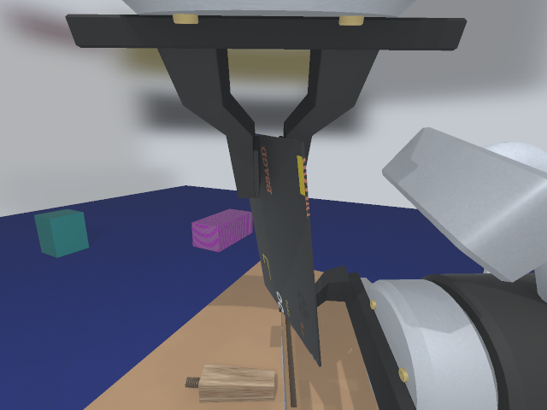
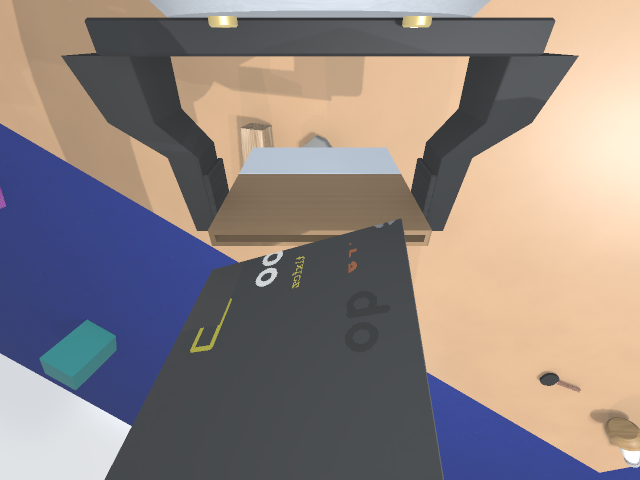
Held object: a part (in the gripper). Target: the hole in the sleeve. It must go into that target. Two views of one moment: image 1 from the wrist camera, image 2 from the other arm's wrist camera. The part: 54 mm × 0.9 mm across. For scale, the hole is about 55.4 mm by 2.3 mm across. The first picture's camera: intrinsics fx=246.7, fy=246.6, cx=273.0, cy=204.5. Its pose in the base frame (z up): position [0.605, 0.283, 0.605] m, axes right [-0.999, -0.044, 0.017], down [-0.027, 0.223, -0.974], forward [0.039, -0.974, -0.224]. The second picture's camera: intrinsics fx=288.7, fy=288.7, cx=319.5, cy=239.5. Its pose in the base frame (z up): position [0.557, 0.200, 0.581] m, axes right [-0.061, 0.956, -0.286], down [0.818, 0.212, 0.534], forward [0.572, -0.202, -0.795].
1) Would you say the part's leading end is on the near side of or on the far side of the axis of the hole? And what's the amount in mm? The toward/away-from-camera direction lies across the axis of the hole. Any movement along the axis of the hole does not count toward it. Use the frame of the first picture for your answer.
6 mm to the far side
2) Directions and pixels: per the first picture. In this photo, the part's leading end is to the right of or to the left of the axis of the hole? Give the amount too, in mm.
1 mm left
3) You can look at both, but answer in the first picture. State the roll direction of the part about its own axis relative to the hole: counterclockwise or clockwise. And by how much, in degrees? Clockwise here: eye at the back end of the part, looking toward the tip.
25° counterclockwise
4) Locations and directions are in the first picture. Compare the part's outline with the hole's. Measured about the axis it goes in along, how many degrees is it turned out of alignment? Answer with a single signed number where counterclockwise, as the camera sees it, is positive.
+25 degrees
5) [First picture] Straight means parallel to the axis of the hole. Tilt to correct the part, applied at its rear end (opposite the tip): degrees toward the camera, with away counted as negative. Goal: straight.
6°
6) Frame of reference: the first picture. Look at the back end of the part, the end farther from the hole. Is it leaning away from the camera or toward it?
Away
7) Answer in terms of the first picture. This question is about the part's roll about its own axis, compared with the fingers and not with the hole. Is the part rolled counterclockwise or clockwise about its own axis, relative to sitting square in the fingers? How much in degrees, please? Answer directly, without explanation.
24° counterclockwise
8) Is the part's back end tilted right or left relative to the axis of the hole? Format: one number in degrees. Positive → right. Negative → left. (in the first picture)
-6
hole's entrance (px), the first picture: (288, 335)
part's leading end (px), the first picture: (287, 318)
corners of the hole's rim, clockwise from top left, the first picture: (283, 288), (287, 288), (296, 406), (290, 407)
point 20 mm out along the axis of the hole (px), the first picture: (289, 307)
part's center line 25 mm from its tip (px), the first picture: (281, 276)
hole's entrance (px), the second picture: (319, 238)
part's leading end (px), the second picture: (295, 248)
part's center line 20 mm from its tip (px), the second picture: (278, 316)
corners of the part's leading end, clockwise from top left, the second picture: (216, 268), (395, 219), (396, 222), (218, 270)
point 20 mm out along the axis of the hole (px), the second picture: (319, 295)
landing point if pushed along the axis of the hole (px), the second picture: (296, 238)
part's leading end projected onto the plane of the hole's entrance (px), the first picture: (287, 323)
